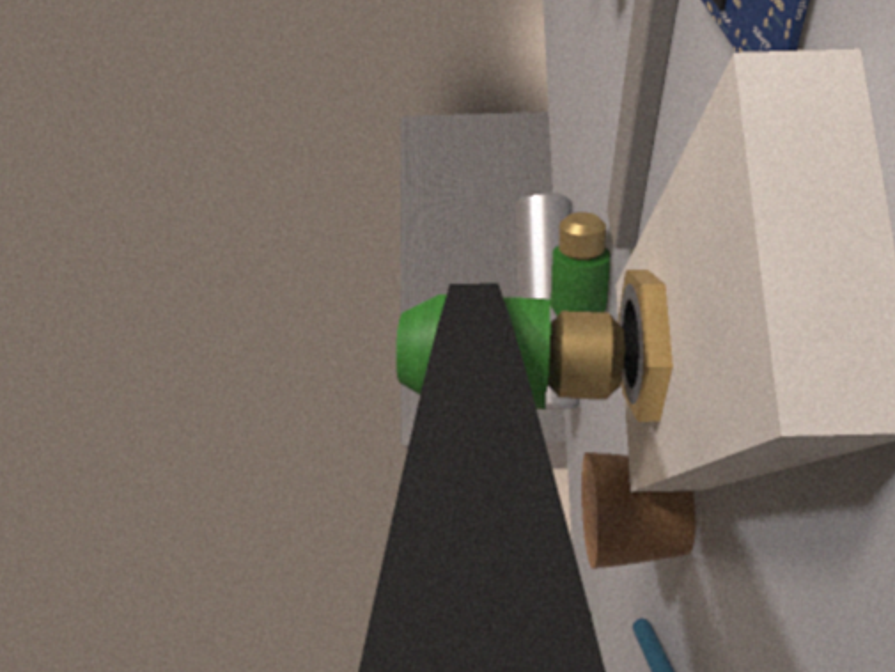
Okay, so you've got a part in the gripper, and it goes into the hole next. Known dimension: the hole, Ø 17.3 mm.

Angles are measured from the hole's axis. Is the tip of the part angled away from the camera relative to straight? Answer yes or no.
no

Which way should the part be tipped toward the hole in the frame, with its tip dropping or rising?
rising

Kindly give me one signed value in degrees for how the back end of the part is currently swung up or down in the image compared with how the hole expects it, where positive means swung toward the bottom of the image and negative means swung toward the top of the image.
-4°

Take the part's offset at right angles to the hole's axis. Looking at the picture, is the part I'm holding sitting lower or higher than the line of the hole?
lower

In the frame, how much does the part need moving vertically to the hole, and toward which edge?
2.5 mm, toward the top edge

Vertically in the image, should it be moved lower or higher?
Higher
